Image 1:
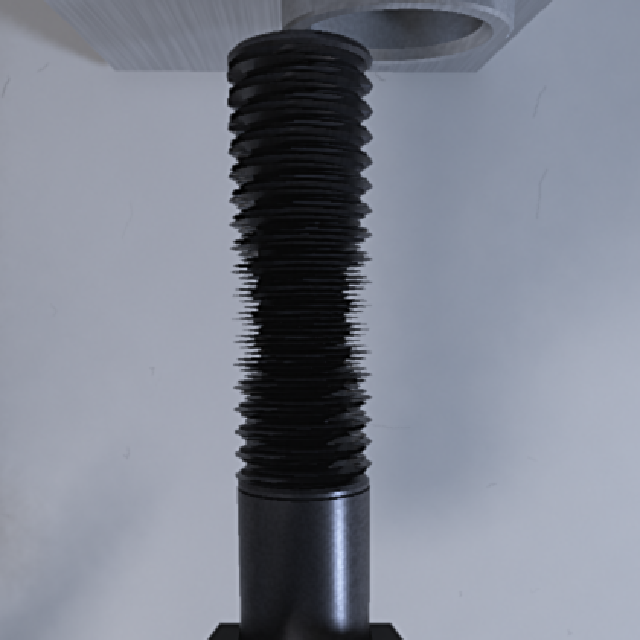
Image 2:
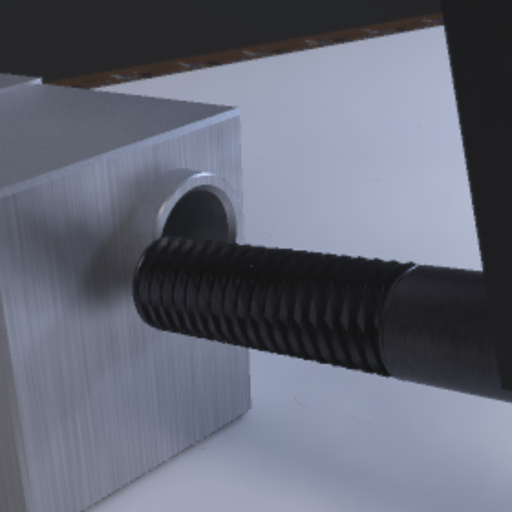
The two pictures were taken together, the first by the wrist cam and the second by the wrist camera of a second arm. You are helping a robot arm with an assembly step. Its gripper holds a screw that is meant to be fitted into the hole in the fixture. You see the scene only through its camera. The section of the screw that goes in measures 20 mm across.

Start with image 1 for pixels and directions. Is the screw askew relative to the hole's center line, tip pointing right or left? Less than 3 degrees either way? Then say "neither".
neither
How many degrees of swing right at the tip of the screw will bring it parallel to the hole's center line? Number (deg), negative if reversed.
1
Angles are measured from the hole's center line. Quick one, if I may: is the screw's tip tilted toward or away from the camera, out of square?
Away
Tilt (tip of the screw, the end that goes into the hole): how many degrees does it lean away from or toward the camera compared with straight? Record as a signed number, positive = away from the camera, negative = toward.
5°
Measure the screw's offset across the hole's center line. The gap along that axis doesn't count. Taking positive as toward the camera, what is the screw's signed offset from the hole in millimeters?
-4.0 mm
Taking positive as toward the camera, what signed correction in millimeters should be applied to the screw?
+4.0 mm
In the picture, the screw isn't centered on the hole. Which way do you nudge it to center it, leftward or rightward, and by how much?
Rightward, 12.5 mm
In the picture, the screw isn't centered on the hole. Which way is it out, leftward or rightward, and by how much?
Leftward, 12.5 mm
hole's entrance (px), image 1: (395, 38)
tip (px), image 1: (299, 56)
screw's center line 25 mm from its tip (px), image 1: (301, 248)
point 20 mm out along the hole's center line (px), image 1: (390, 203)
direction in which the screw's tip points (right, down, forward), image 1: [-0.01, -0.99, -0.15]
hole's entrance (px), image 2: (199, 242)
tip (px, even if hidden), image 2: (164, 282)
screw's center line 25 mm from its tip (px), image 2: (258, 297)
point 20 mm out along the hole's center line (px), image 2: (274, 260)
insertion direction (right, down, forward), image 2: [-0.67, -0.27, 0.69]
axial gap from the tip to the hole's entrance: 1.0 mm
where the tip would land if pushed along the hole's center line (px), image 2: (160, 281)
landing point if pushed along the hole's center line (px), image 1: (299, 47)
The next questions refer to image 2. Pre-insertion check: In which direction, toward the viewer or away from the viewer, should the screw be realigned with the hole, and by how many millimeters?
Away from the viewer, 8.5 mm
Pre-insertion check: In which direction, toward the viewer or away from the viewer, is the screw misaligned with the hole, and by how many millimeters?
Toward the viewer, 8.5 mm
